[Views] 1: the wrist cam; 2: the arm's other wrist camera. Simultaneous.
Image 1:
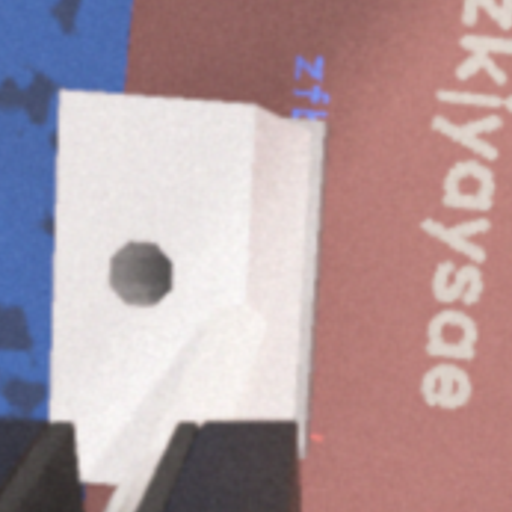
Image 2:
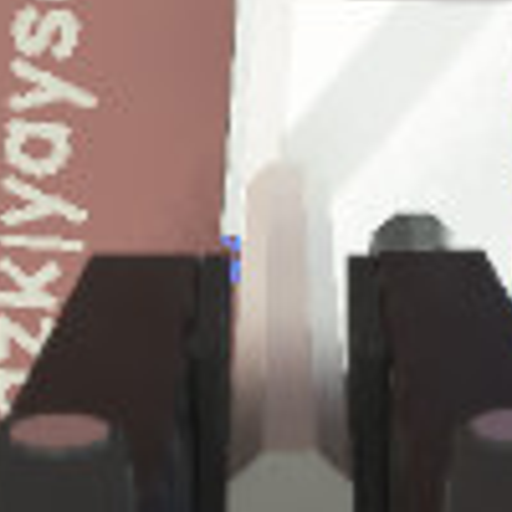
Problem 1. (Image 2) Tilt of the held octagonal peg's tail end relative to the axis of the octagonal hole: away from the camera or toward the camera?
Toward
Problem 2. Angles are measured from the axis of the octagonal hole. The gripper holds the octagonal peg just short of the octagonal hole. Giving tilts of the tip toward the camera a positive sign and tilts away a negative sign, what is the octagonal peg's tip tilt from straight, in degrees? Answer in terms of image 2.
-14°
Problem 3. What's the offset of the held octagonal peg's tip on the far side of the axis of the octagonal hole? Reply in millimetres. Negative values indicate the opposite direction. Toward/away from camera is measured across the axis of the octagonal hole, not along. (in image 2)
-8.8
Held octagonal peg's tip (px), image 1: [235, 335]
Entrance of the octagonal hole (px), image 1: [140, 274]
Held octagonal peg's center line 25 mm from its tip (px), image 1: [203, 410]
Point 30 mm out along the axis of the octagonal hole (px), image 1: [56, 280]
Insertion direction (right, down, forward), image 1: [0.07, -0.17, 0.98]
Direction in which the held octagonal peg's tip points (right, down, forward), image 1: [0.00, -0.40, 0.92]
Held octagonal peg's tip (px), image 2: [287, 200]
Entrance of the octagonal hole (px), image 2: [411, 249]
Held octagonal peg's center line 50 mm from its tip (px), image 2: [289, 378]
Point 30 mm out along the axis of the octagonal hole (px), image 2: [454, 425]
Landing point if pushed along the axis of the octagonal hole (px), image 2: [285, 189]
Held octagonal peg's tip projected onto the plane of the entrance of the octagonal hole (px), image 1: [239, 334]
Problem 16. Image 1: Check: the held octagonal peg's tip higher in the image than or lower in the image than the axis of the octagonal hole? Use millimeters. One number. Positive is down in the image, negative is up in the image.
6.9
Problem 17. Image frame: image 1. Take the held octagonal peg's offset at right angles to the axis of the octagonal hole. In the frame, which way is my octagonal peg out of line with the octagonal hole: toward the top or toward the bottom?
bottom
